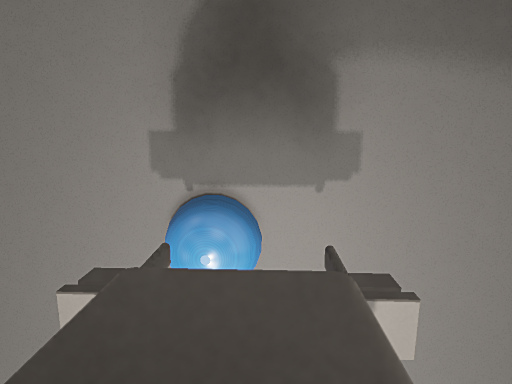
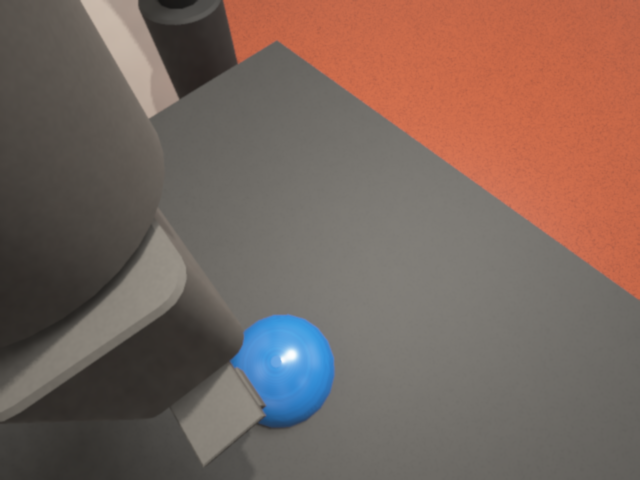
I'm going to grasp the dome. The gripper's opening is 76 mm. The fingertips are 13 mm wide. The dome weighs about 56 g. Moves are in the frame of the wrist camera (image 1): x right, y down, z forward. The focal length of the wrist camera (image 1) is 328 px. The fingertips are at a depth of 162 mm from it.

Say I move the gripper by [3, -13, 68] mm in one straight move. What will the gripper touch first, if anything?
The dome

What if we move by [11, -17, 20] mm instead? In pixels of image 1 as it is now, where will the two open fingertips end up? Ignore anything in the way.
[199, 216] and [336, 218]
